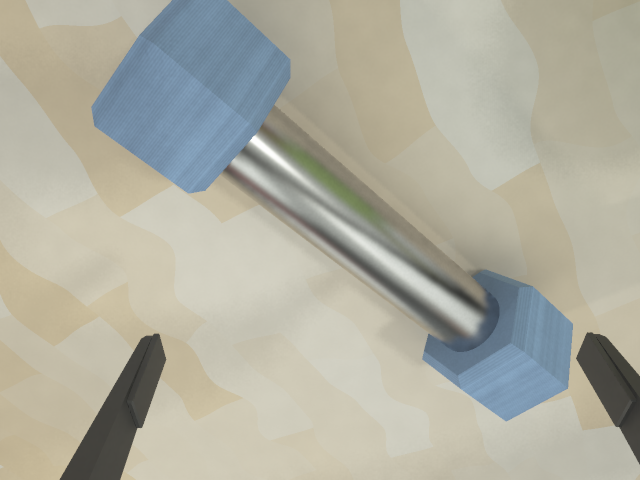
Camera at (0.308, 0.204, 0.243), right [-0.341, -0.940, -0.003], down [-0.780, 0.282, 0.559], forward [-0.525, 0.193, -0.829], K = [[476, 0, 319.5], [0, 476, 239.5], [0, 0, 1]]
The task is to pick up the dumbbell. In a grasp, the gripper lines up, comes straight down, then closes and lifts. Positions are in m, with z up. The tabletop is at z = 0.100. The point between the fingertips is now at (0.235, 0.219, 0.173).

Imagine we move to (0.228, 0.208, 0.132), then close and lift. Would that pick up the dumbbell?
No.

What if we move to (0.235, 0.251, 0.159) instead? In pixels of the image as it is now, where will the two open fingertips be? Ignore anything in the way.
(66, 335) and (420, 333)
